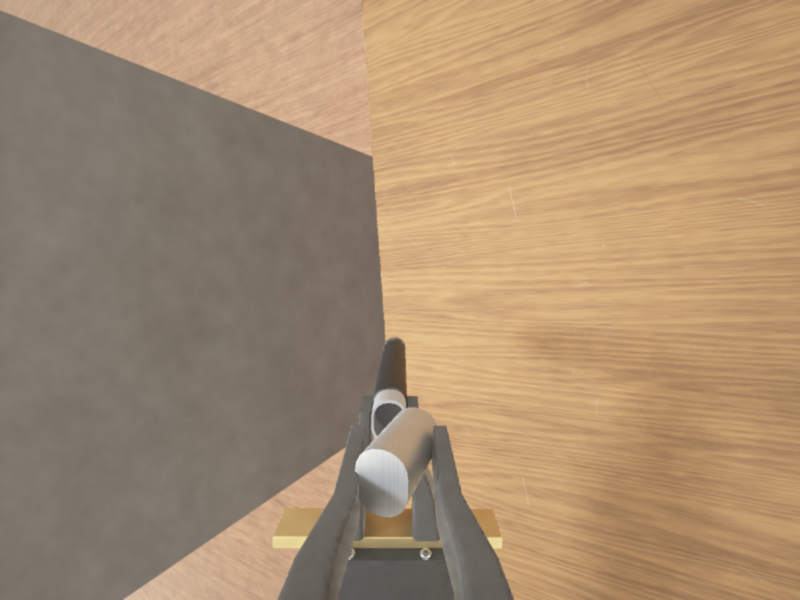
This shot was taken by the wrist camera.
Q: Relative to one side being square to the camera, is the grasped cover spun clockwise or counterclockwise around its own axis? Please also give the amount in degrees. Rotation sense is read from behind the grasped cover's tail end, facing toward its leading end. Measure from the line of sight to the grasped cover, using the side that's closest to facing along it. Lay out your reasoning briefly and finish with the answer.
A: Across its leading end, its midline runs from (395, 429) to (437, 437)
Square to the camera, that would run from (398, 419) to (434, 448)
So it's rolled about 32° counterclockwise
Final answer: Counterclockwise, 32 deg
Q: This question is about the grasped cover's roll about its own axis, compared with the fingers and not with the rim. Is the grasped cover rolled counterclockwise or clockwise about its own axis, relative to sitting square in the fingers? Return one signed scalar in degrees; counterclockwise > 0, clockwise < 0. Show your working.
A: Across its leading end, its midline runs from (395, 429) to (437, 437)
Square in the fingers, that would run from (395, 429) to (437, 437)
So it's rolled about 0°
Final answer: 0
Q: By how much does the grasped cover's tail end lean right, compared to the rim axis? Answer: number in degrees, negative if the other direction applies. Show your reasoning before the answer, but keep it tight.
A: Leading end at (416, 433)
30 mm back along its center line: (385, 476)
If it were straight, that would be at (420, 480)
The difference has a component of 34.3 px left
At about 3.34 px/mm, that's 34.3 / 3.34 = 10.3 mm
Its tail end leans asin(10.3 / 30) = 20° that way, so its leading end points right
Final answer: -20
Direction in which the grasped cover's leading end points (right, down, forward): [0.33, -0.09, 0.94]
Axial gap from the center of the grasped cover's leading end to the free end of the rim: 10.8 mm
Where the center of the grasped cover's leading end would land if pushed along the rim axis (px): (415, 421)
